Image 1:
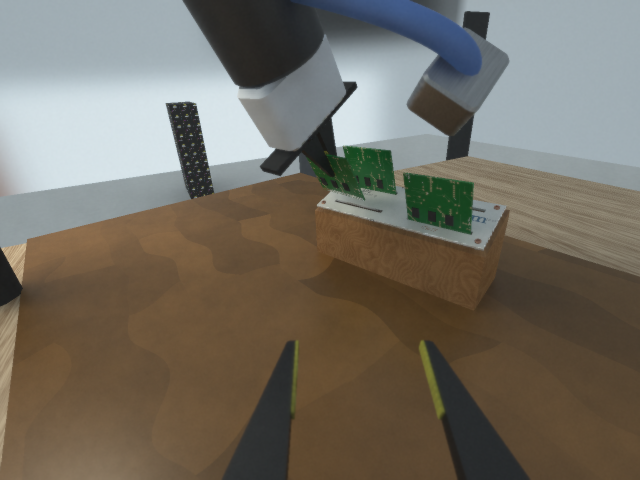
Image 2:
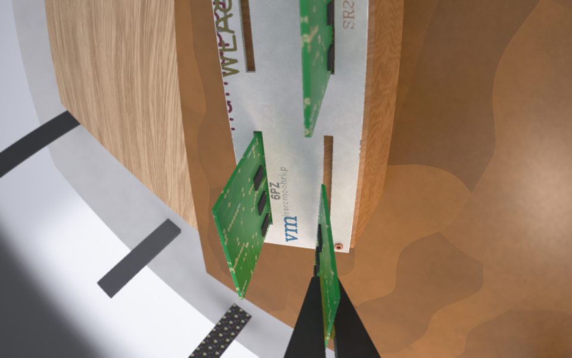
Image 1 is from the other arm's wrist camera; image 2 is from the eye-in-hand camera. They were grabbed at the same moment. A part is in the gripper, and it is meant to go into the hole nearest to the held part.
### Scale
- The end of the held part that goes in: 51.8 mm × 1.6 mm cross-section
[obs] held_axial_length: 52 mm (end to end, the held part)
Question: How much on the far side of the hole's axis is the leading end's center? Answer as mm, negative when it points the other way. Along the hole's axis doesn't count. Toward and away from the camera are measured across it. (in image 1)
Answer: +12.6
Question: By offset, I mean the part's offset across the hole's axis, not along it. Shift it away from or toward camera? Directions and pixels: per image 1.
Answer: Toward
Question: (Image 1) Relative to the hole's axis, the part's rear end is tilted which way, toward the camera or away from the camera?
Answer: toward
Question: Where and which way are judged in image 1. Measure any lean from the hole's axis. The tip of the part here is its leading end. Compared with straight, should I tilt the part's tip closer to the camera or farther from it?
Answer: Closer to the camera.
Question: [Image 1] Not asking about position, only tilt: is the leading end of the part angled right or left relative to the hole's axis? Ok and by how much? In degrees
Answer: right, 8°
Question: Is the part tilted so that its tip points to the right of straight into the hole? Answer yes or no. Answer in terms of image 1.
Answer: yes
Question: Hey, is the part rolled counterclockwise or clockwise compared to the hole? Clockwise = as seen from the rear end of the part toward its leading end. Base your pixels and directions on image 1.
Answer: clockwise
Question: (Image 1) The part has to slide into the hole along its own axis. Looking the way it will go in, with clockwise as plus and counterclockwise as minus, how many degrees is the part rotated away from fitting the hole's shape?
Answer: +3°
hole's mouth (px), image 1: (357, 205)
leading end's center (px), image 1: (343, 194)
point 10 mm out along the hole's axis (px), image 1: (355, 197)
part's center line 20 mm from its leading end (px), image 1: (336, 180)
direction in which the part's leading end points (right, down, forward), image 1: [0.38, 0.58, 0.72]
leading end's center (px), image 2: (318, 227)
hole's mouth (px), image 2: (327, 189)
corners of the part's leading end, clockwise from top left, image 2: (320, 184), (324, 184), (316, 261), (313, 261)
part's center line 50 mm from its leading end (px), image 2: (327, 329)
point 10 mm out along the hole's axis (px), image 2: (324, 204)
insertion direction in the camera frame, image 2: [0.22, -0.60, 0.77]
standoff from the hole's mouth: 8.3 mm
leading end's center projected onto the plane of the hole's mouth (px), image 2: (321, 215)
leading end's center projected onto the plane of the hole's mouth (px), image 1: (345, 201)
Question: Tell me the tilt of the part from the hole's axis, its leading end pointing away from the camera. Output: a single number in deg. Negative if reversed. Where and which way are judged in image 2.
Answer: +1
